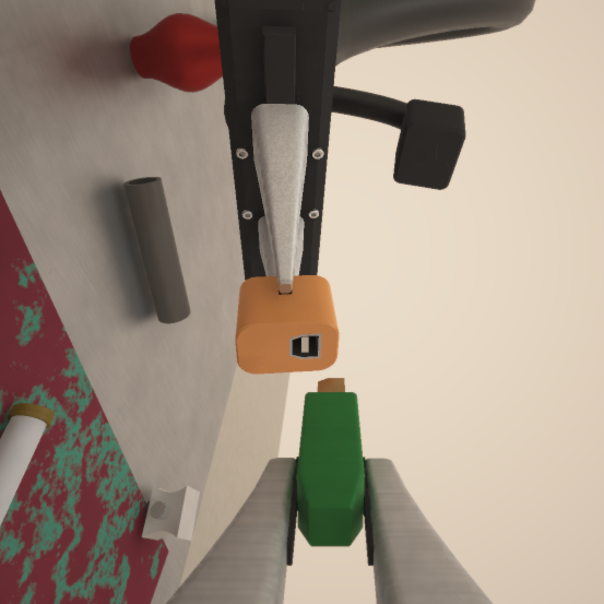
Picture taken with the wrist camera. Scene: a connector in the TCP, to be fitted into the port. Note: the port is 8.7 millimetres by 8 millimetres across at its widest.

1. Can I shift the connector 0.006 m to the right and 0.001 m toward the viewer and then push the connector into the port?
No. That move goes the wrong way. Swing the connector's rear end 5° to the right and 18° away from the viewer, pivoting on its tip. Move the connector 0.006 m to the left and 0.001 m toward the viewer. Then slide it straight in.
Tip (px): (331, 390)
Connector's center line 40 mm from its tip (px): (330, 507)
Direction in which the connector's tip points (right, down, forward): [0.00, -0.26, 0.97]
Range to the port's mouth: 14.0 cm
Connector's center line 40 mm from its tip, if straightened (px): (353, 548)
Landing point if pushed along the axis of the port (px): (324, 347)
